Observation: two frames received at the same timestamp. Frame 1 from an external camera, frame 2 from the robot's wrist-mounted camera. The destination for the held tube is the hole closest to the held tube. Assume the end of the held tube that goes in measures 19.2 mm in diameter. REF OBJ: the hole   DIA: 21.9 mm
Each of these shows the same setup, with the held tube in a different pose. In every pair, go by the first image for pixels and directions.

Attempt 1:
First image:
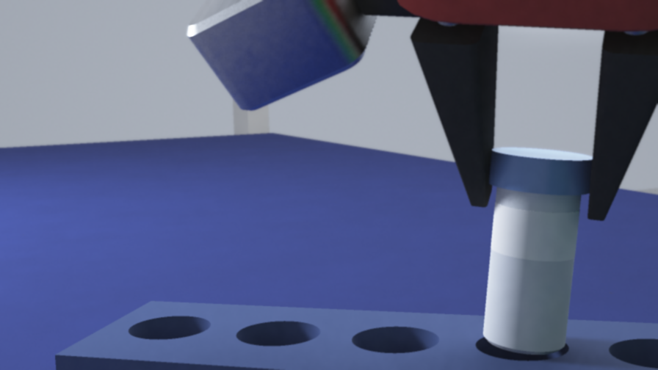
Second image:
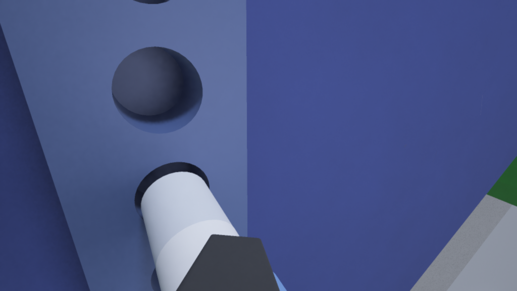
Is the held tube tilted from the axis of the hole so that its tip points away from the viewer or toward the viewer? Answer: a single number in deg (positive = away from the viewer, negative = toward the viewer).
0.1
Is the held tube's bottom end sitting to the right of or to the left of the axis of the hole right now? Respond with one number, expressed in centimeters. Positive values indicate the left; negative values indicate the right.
-0.04
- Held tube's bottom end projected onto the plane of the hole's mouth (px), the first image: (523, 346)
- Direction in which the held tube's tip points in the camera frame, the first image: [-0.06, 0.99, 0.15]

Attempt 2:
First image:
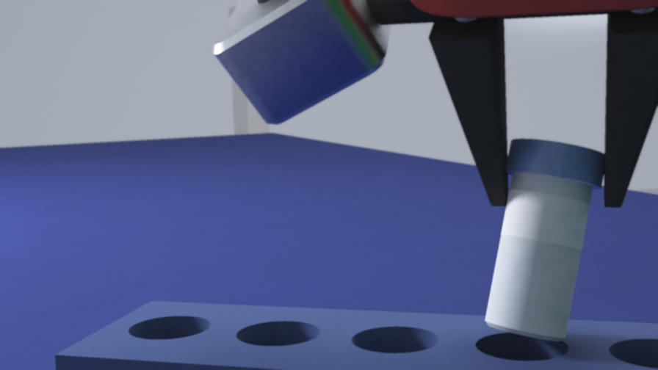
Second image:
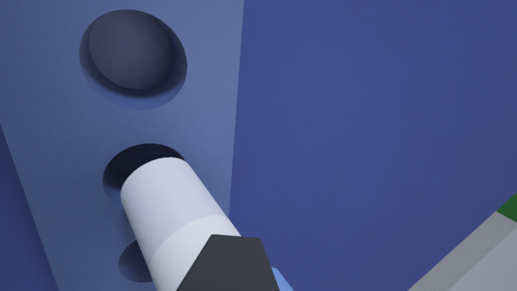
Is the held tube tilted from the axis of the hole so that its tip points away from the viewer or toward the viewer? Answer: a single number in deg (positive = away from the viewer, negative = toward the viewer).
-12.8
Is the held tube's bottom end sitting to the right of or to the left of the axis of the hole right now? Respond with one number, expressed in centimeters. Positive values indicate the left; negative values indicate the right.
-0.05
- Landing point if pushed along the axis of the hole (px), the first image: (523, 343)
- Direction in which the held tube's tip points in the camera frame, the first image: [-0.20, 0.98, -0.05]

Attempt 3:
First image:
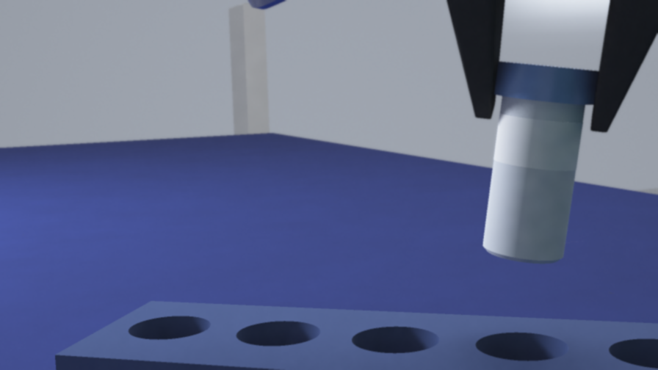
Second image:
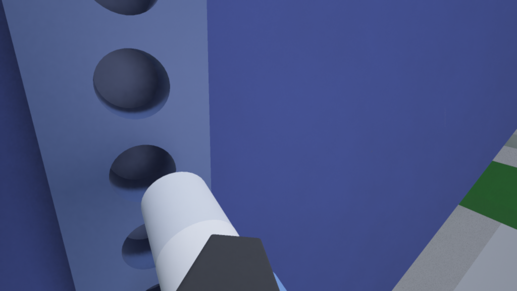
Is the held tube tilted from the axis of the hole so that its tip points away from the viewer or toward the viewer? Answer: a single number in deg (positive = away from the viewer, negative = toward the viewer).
0.6
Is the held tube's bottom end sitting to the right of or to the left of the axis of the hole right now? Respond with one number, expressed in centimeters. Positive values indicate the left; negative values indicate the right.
-0.02
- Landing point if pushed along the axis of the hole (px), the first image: (522, 338)
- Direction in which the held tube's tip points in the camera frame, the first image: [-0.10, 0.98, 0.16]

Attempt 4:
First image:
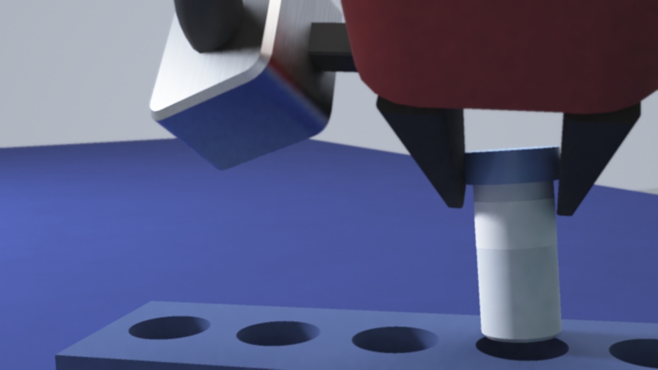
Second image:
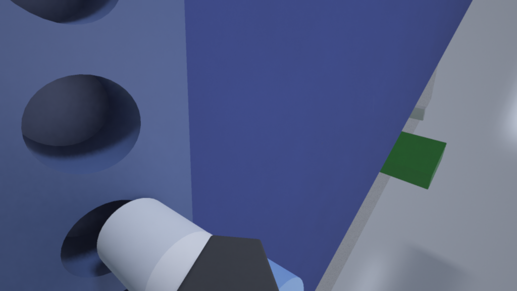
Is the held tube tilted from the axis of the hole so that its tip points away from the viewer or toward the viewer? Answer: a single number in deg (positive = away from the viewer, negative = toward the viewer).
-4.3
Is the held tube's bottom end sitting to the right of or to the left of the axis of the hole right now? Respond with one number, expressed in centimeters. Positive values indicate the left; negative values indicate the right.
0.01
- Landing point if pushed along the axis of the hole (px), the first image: (521, 339)
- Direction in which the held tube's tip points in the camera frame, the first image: [0.07, 1.00, 0.04]
